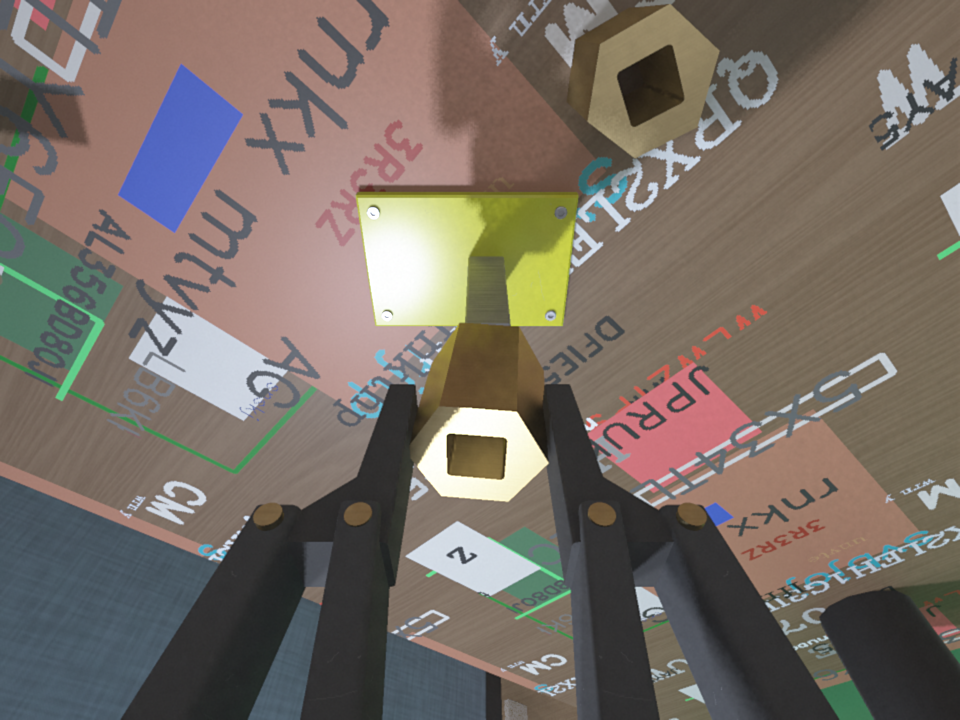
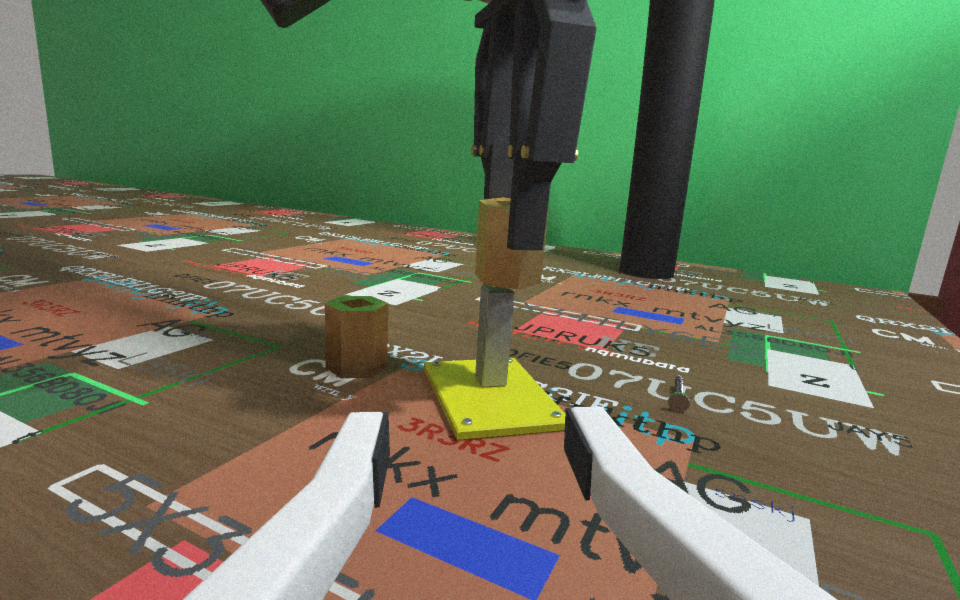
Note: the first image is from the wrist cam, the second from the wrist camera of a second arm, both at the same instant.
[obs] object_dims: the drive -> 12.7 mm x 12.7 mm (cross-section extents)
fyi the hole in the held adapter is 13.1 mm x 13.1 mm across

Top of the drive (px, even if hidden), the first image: (487, 344)
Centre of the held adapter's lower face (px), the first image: (487, 366)
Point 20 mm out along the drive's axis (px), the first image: (488, 390)
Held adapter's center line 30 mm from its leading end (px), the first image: (478, 441)
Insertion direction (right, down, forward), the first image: [0.00, -0.58, 0.81]
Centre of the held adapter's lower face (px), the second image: (507, 278)
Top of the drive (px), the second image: (497, 287)
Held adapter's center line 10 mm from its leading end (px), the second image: (509, 258)
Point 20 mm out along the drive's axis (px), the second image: (500, 244)
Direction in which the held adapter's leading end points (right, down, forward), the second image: [-0.06, 0.94, 0.34]
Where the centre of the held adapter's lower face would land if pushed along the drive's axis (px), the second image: (506, 287)
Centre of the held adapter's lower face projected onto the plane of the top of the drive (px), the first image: (487, 357)
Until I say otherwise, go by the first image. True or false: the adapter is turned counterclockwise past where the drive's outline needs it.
False
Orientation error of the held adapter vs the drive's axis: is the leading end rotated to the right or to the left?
Right
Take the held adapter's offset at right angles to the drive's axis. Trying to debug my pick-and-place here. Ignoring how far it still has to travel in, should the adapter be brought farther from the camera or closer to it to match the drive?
Closer
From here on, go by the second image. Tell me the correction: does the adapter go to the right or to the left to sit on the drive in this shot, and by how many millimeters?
To the left, 4.2 millimeters
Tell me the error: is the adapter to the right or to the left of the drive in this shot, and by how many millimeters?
To the right, 4.2 millimeters
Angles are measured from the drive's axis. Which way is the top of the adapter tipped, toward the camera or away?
toward
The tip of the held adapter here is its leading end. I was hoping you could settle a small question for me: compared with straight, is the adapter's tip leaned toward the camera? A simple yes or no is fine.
No
